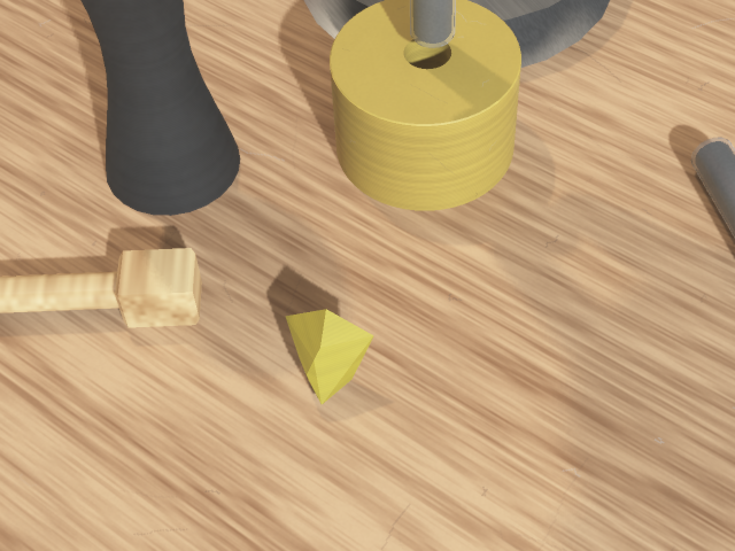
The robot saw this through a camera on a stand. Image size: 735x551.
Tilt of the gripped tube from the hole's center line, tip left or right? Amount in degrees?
0°
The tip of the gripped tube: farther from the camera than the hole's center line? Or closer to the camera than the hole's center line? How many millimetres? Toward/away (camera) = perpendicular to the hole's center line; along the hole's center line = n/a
farther, 0.4 mm
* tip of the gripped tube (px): (432, 34)
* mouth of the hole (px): (427, 52)
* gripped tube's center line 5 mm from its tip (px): (432, 18)
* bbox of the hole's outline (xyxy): [403, 36, 451, 69]
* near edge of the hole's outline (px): (427, 69)
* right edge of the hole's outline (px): (451, 52)
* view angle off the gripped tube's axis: 48°
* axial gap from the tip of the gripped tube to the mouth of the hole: 5.7 mm
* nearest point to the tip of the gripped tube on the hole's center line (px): (427, 35)
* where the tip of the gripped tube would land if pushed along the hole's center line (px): (432, 51)
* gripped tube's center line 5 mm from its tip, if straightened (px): (432, 18)
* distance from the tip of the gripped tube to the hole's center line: 1.3 mm
